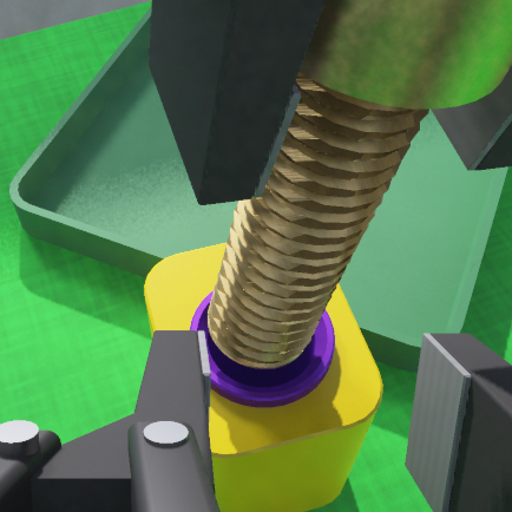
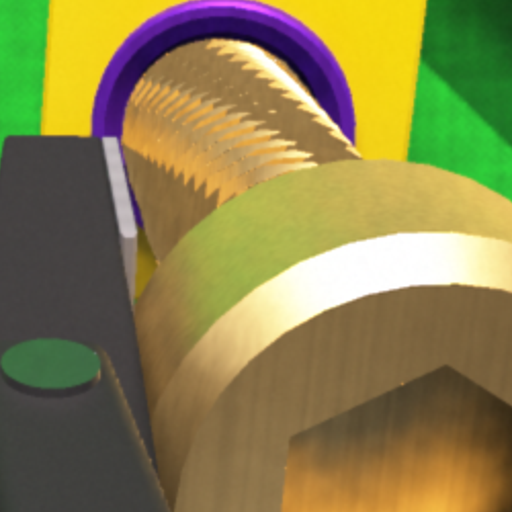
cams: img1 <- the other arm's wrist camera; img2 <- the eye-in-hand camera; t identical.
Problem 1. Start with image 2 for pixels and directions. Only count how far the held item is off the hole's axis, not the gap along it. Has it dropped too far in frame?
No
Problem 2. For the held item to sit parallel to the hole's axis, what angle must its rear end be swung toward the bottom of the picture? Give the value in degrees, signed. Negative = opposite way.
-1
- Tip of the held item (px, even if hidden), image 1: x=257, y=326
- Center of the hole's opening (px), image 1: x=261, y=333
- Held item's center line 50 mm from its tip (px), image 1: x=340, y=112
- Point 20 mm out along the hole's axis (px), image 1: x=267, y=271
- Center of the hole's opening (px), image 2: x=221, y=132
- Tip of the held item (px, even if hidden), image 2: x=215, y=129
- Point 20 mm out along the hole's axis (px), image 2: x=213, y=187
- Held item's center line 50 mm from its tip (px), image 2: x=314, y=315
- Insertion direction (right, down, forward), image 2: [0.14, -0.21, 0.97]
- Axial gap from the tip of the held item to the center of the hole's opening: 1.8 mm
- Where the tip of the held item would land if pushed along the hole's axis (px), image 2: x=215, y=124
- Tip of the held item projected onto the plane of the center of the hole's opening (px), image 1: x=257, y=331
